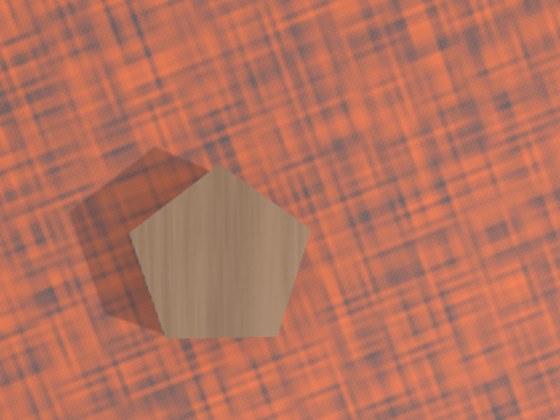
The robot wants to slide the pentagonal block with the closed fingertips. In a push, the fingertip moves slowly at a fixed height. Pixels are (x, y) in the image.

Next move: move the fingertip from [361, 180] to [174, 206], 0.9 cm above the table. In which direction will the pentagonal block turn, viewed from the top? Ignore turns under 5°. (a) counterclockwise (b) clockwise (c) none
a
